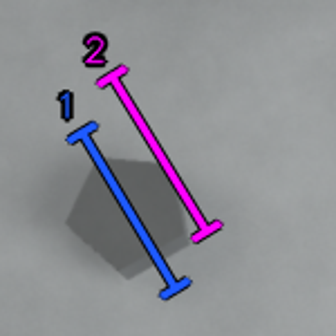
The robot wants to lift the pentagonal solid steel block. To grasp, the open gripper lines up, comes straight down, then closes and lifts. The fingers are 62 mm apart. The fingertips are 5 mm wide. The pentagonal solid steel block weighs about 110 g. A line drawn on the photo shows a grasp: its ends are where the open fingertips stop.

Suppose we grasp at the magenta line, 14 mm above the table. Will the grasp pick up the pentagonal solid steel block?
No.
